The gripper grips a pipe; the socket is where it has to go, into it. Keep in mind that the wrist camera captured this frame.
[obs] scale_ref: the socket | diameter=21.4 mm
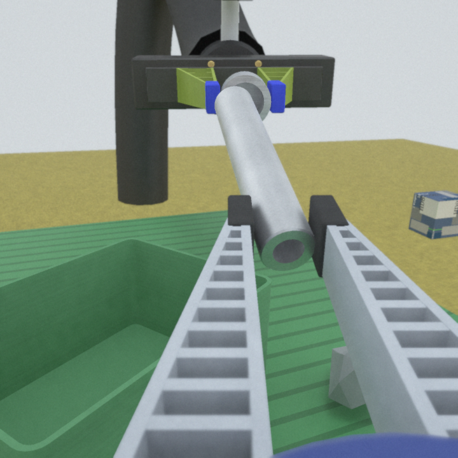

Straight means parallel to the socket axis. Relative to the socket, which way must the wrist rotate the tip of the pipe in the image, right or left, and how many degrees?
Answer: Right, 9 degrees

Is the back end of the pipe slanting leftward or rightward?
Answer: It slants rightward.

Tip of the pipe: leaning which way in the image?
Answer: Left

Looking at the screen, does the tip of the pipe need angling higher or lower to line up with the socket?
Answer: Lower

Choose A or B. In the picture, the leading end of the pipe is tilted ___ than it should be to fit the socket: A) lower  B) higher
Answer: B

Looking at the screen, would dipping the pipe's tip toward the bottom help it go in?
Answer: Yes

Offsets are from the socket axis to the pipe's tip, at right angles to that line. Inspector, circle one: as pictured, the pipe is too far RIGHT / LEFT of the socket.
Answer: Left
